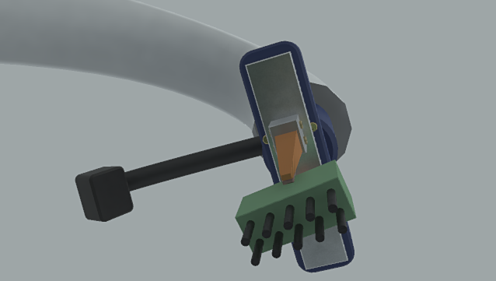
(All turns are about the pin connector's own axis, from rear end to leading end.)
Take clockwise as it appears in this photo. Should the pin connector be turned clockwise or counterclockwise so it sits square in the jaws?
Clockwise
